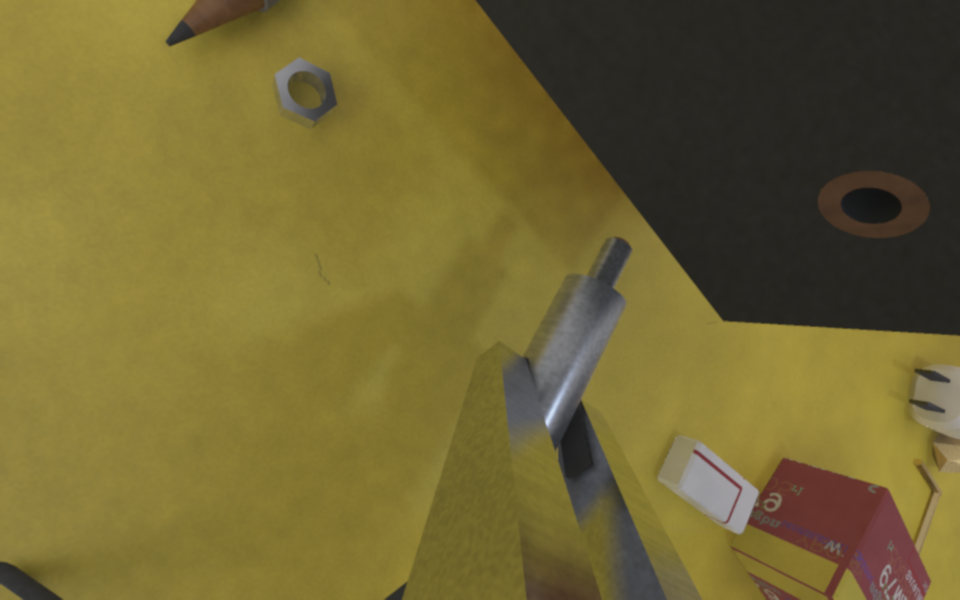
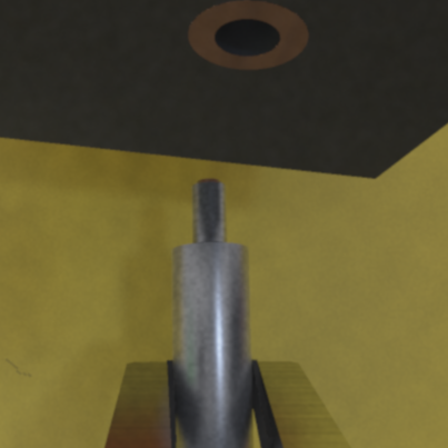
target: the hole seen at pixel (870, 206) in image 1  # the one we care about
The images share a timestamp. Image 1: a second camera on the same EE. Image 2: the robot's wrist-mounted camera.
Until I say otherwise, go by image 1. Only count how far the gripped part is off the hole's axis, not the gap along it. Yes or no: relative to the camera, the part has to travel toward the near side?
Yes
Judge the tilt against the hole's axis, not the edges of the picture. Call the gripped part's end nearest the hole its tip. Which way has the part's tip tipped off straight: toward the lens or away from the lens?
Toward the lens, by 5°.
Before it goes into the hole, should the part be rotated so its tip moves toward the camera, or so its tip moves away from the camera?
It should be rotated so its tip moves away from the camera.
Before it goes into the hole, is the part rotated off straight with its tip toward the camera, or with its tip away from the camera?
It's rotated with its tip toward the camera.
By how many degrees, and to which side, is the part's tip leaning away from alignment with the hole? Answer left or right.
5 degrees, left
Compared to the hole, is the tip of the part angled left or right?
Left.
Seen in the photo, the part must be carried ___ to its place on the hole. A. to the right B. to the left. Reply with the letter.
A
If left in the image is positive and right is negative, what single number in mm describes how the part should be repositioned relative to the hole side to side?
-26.1 mm
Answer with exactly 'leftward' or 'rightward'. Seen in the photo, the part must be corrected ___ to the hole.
rightward
